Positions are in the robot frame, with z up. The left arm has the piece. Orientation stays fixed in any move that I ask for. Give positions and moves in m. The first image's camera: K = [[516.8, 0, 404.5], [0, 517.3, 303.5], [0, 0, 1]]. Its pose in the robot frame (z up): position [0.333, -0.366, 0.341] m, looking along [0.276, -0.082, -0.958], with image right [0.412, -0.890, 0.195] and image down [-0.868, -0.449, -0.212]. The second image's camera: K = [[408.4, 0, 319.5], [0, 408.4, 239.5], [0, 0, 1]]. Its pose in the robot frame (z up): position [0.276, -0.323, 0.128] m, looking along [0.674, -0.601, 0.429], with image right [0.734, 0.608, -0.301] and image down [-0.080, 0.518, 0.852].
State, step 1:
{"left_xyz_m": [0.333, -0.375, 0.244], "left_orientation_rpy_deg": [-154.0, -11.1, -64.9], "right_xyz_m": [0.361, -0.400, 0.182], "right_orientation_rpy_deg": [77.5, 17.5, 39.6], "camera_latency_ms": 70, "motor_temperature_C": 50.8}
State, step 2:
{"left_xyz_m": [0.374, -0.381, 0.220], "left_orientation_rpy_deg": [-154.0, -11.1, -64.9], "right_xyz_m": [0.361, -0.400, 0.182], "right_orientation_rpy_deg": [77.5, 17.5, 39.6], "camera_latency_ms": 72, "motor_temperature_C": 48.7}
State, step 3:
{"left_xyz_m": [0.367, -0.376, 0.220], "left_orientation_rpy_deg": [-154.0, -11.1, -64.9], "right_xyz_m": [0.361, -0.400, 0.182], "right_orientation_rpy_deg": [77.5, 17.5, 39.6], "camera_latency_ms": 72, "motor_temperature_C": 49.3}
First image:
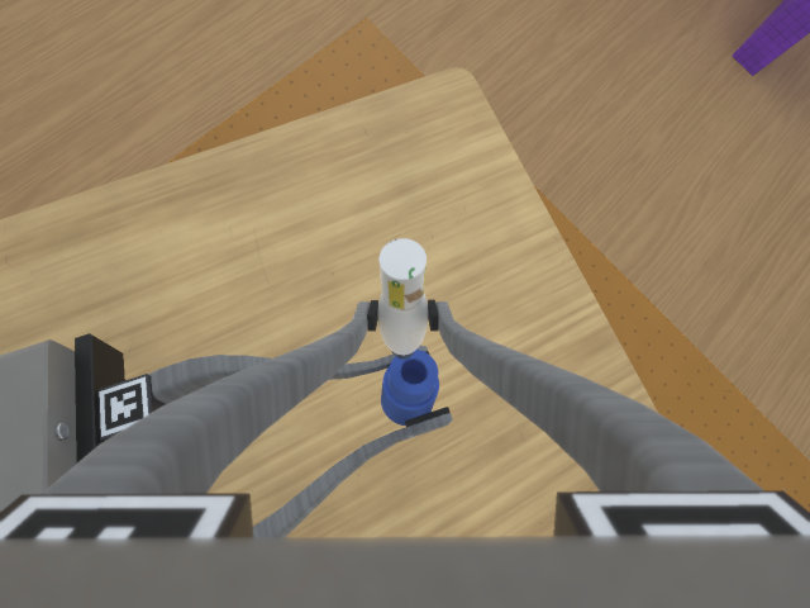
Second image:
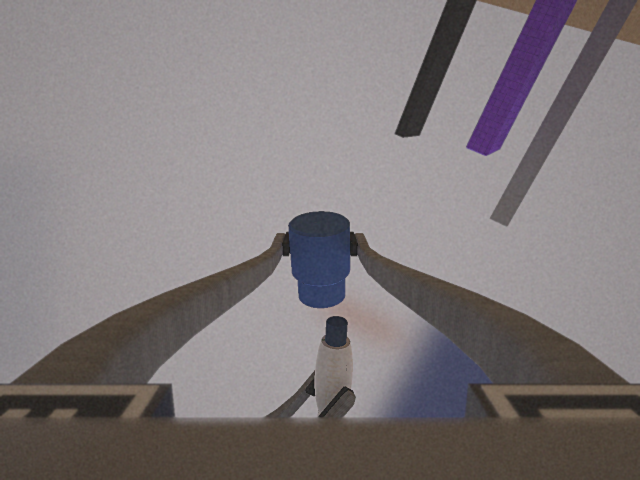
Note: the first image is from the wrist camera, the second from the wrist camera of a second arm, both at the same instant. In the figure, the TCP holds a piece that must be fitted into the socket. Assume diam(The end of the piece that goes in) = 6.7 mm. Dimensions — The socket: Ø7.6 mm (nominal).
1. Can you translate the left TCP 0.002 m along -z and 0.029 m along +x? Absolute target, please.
[0.396, -0.376, 0.218]
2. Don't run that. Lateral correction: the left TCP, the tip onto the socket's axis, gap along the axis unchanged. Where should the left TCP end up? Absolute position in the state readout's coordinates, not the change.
[0.365, -0.381, 0.222]
